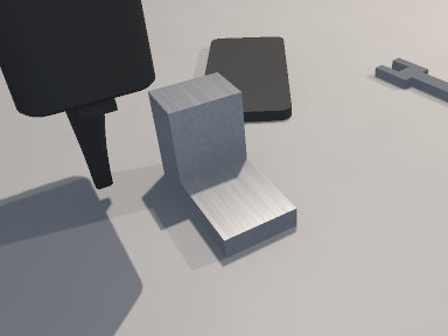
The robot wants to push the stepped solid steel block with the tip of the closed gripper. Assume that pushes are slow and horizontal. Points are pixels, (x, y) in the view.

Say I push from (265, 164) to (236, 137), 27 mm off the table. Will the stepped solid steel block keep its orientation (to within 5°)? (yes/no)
no
